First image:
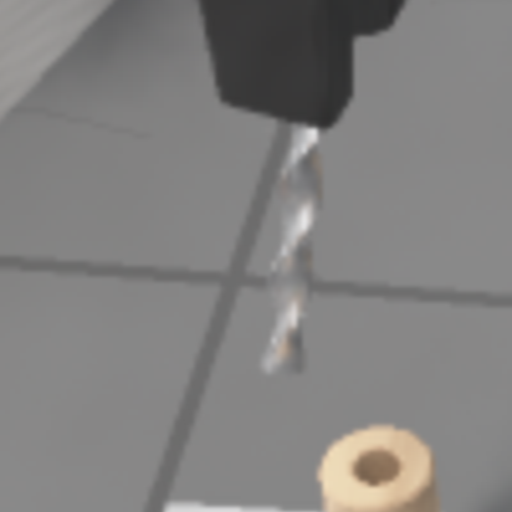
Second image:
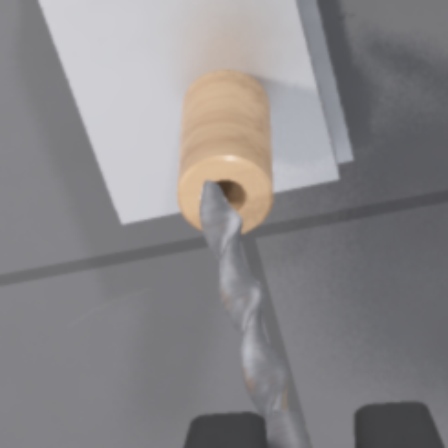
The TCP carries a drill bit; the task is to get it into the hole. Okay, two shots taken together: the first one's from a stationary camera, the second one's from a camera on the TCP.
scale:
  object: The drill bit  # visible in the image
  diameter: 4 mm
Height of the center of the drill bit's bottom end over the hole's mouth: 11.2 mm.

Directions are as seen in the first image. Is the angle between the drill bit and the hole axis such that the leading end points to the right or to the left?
Left
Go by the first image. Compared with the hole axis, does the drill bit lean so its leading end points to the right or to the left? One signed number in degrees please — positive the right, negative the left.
-12
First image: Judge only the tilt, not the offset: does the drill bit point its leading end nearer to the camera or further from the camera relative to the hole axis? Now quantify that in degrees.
Nearer, 6 degrees
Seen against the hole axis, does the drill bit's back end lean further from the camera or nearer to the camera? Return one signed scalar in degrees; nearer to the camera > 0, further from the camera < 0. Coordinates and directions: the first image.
-6
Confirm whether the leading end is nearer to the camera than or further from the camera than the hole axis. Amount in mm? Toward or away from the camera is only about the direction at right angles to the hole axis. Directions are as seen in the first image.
Further, 3.3 mm
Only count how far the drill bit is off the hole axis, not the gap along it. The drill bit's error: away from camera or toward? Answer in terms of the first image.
Away from the camera.
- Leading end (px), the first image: (281, 368)
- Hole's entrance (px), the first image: (377, 465)
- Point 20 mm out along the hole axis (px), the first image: (354, 312)
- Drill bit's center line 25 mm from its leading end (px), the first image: (303, 145)
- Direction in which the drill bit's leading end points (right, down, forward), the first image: [-0.18, 0.81, 0.56]
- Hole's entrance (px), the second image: (225, 198)
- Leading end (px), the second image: (213, 194)
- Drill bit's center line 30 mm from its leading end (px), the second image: (279, 421)
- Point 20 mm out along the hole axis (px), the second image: (224, 312)
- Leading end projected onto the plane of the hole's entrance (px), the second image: (215, 135)
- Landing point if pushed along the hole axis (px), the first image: (295, 453)
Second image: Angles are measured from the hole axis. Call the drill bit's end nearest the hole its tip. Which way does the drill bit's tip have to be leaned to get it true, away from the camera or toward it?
Away
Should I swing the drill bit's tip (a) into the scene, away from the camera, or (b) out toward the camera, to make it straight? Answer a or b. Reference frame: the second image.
a
